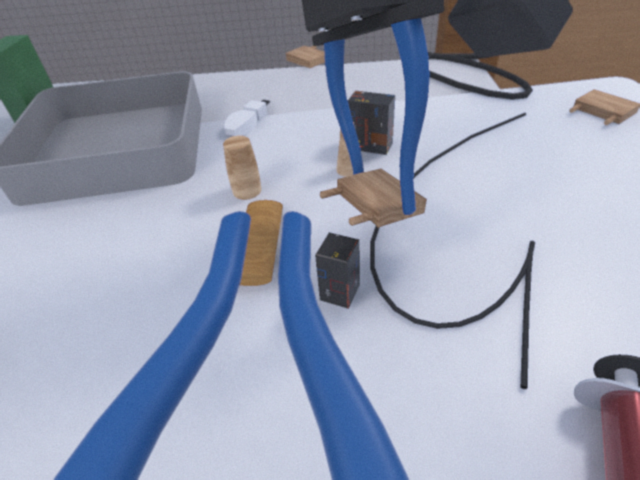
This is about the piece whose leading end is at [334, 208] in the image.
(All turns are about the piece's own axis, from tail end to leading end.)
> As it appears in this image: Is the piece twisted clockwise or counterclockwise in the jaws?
clockwise
